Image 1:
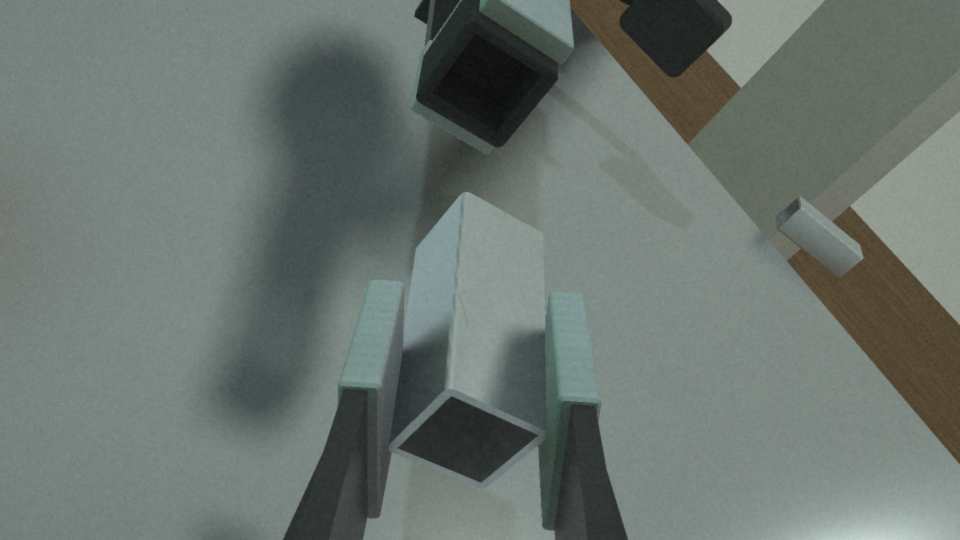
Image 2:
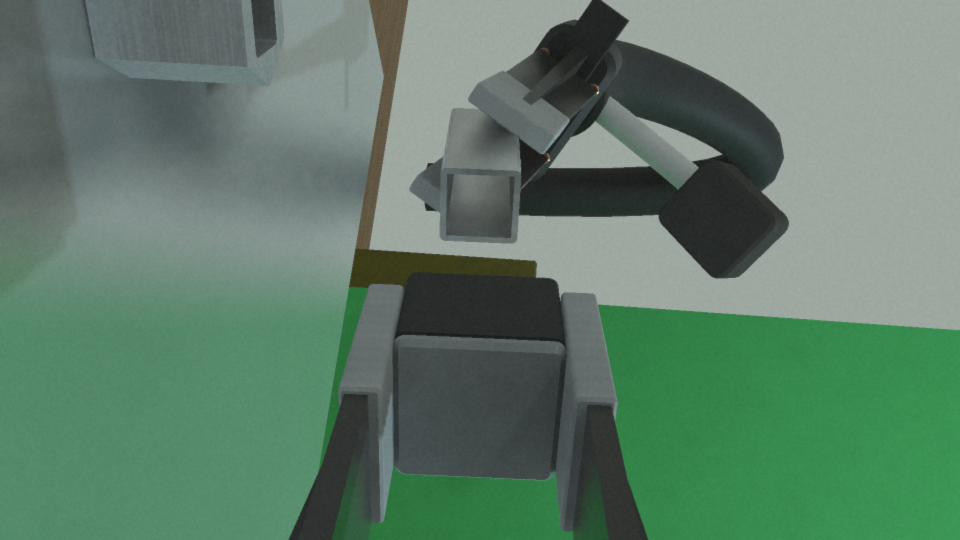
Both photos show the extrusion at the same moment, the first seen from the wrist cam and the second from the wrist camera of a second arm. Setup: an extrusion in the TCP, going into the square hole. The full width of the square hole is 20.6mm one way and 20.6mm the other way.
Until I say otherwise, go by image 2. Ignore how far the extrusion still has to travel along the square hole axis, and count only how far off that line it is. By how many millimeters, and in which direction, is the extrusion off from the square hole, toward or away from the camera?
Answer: 2 mm toward the camera
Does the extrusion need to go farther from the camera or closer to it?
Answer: Farther from the camera, by 2 mm.
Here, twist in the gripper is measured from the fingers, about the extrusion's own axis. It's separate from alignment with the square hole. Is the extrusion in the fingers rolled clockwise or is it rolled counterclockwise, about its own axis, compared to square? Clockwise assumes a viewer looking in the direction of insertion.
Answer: Clockwise
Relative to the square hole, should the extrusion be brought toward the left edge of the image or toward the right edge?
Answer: It should be brought toward the right edge.
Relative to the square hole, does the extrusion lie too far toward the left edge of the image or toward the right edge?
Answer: It lies too far toward the left edge.
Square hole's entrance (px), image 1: [486, 88]
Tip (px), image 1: [478, 243]
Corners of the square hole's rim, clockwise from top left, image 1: [474, 36], [541, 79], [496, 135], [431, 96]
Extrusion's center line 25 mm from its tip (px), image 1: [473, 330]
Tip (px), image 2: [479, 206]
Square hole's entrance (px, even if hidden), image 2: [480, 338]
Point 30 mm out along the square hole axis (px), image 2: [483, 266]
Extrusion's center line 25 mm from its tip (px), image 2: [481, 170]
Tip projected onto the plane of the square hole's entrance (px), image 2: [471, 331]
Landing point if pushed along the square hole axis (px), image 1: [487, 95]
